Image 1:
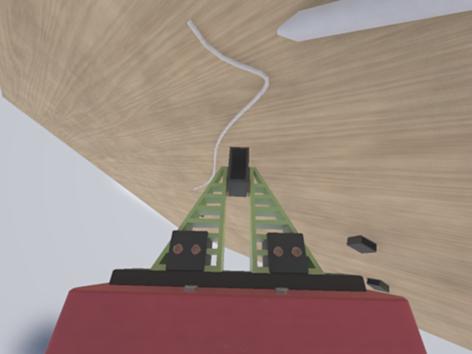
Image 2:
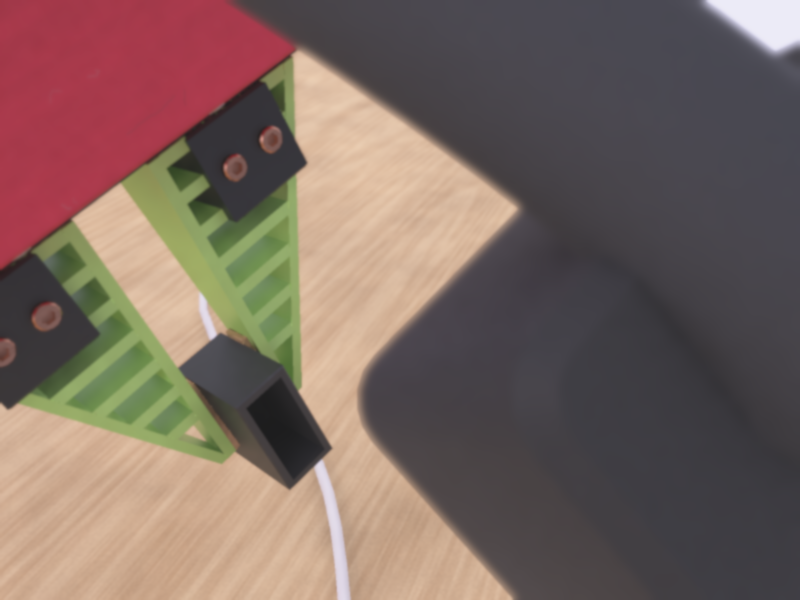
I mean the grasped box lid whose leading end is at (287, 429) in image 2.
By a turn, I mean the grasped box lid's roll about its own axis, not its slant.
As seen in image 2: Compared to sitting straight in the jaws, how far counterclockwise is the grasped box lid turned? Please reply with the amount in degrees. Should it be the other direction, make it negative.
-2
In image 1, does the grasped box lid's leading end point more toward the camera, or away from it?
toward
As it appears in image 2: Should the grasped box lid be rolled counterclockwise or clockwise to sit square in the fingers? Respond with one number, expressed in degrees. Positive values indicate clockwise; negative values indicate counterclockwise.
-2
